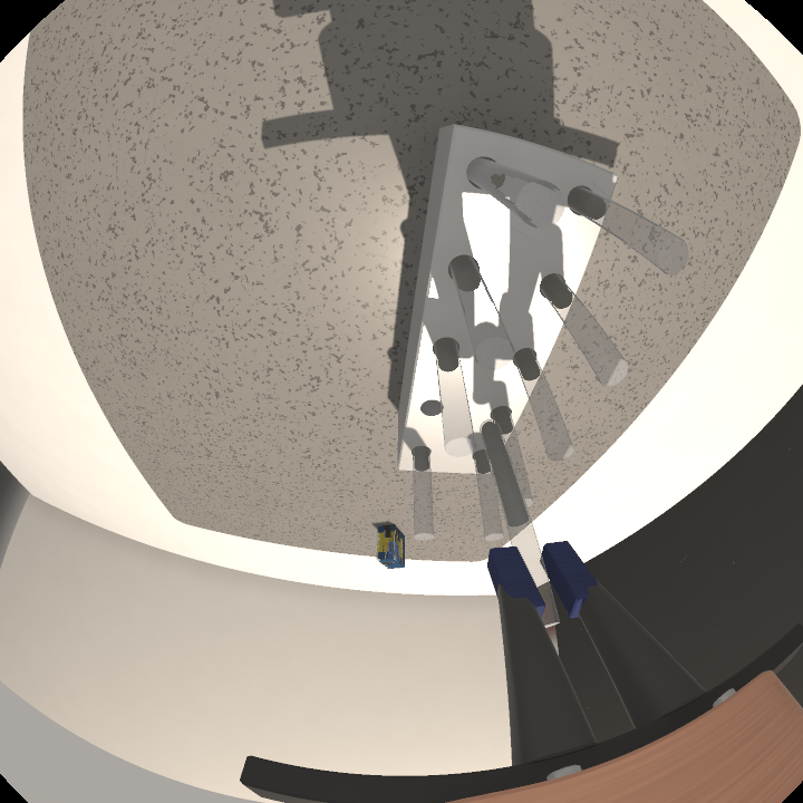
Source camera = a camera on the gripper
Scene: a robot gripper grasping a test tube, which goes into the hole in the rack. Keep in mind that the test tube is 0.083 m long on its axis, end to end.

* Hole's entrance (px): (432, 408)
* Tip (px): (487, 422)
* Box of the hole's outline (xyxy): [420, 399, 443, 416]
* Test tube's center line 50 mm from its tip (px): (521, 530)
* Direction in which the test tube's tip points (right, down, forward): [-0.07, -0.70, 0.71]
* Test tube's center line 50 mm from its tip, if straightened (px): (508, 534)
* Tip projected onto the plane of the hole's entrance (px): (483, 405)
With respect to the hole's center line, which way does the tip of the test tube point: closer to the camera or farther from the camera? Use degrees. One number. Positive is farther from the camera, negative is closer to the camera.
+2
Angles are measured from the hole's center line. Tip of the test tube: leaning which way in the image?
Left
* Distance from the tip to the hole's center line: 2.3 cm
